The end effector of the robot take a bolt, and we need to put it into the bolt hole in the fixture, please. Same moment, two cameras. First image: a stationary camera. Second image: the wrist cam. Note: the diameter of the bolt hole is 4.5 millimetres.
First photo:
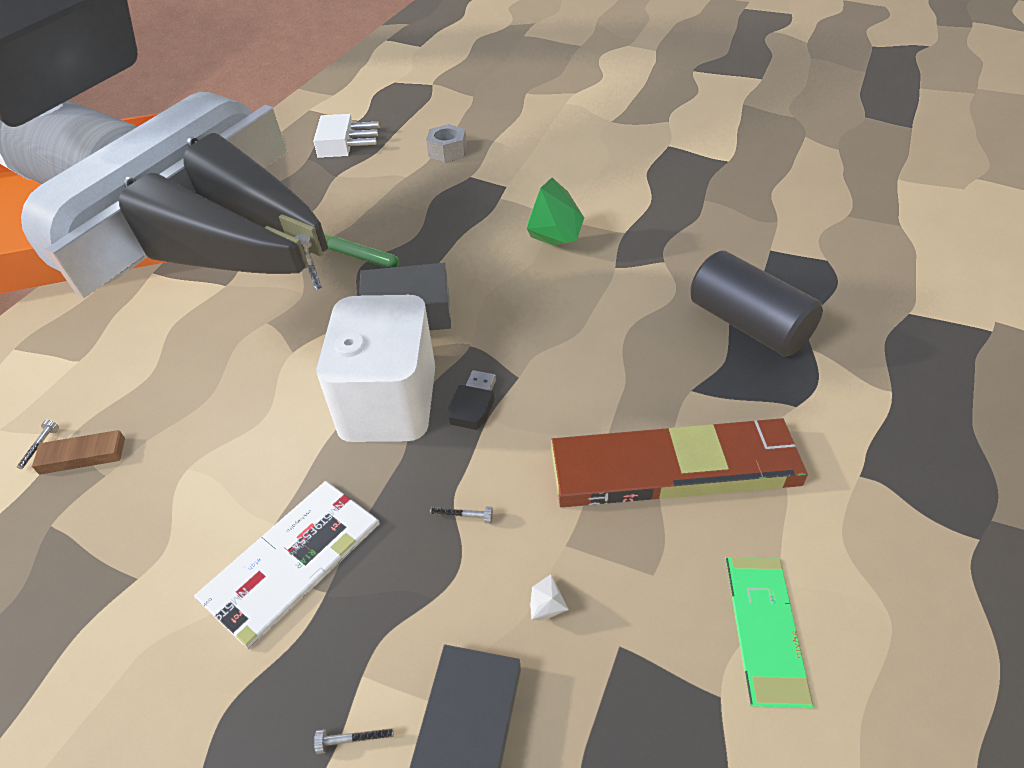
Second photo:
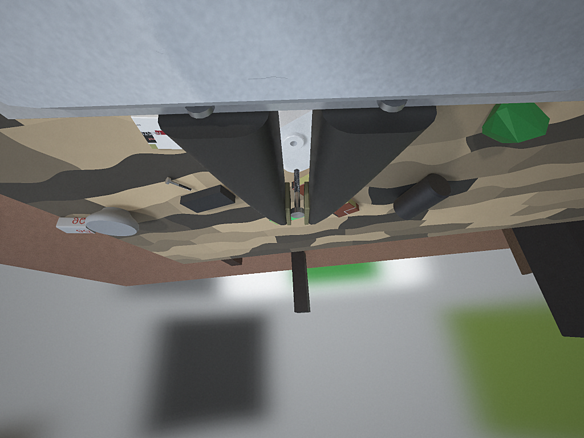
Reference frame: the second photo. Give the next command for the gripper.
Swing the bolt's rear end 3° to the right, pivoting on its tip. Shift the bolt 9.9 mm further from the camera. Then guide it straight in.
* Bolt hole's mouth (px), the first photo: (348,342)
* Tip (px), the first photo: (318,288)
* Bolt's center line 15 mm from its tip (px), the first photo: (308,260)
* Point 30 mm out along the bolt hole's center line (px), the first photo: (334,290)
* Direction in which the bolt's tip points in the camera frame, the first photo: [0.06, 0.64, 0.76]
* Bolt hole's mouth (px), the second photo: (293,143)
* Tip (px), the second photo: (296,170)
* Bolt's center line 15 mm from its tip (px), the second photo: (297,195)
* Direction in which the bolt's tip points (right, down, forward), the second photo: [-0.01, -0.92, 0.40]
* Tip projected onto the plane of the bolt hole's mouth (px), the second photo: (293,131)
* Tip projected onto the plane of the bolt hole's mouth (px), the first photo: (332,334)
